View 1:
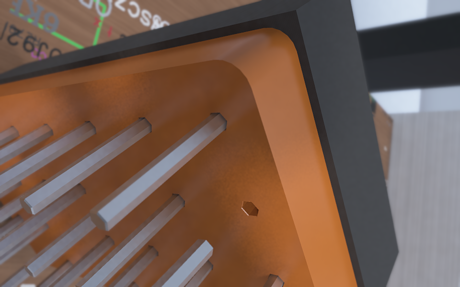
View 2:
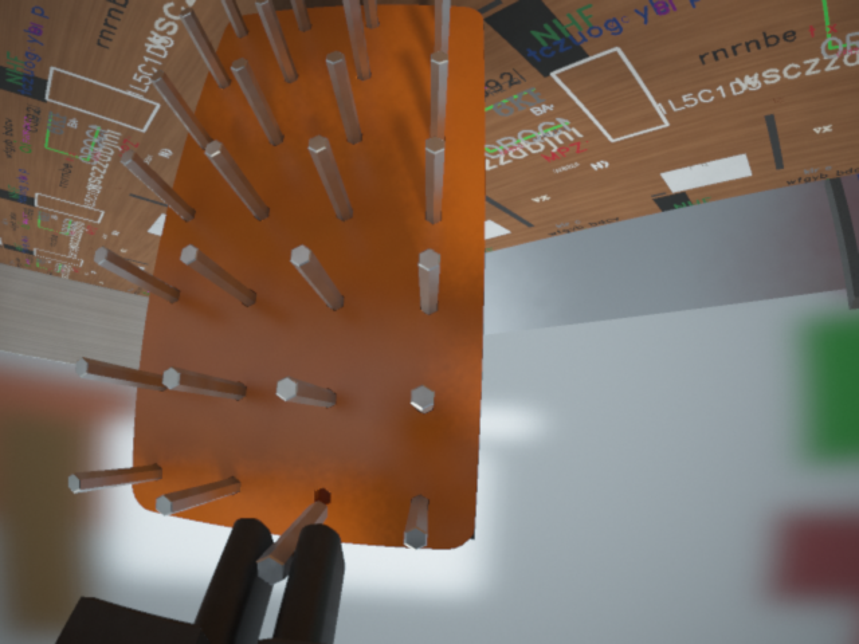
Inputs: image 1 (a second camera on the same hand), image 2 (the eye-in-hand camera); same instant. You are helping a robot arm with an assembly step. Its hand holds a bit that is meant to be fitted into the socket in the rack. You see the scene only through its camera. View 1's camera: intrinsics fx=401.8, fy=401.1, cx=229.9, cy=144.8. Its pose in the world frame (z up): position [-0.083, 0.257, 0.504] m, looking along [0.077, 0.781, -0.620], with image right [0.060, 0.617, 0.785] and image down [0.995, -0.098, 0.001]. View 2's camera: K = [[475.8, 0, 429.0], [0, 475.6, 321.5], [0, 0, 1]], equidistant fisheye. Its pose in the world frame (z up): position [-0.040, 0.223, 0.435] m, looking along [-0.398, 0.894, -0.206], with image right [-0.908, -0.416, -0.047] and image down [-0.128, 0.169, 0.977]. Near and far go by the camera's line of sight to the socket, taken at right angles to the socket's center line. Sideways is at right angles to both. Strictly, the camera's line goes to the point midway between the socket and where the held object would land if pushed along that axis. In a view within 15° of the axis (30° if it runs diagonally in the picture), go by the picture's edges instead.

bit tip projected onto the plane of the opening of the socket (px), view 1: [246, 199]
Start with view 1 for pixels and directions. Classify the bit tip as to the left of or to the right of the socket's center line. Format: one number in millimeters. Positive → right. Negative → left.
-2.0
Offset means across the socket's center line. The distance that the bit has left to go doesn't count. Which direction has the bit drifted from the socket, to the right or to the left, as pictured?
It has drifted to the left.
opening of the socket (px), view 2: [322, 497]
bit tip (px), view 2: [318, 510]
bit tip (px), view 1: [205, 246]
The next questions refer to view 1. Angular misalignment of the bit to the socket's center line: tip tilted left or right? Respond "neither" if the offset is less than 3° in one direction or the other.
neither
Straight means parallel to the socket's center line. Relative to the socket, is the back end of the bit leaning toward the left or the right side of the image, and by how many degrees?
Toward the left side, 2 degrees
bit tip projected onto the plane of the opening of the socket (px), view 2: [334, 498]
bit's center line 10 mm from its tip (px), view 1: [171, 282]
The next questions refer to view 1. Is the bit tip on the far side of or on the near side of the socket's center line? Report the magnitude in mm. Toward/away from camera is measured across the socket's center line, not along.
1.8 mm to the near side
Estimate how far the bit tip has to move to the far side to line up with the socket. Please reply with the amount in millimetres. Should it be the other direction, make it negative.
1.8
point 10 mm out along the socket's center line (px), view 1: [224, 239]
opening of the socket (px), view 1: [249, 209]
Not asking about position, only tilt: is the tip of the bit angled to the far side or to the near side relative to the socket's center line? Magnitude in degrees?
3° to the far side
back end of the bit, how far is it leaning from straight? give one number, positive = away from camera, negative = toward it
-3°
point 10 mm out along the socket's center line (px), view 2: [311, 504]
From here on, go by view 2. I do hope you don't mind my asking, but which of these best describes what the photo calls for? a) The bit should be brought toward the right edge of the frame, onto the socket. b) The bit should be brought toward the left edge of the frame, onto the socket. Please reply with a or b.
b
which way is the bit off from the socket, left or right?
right
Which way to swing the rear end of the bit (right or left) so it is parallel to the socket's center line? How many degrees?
4° left
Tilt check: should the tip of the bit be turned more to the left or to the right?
right
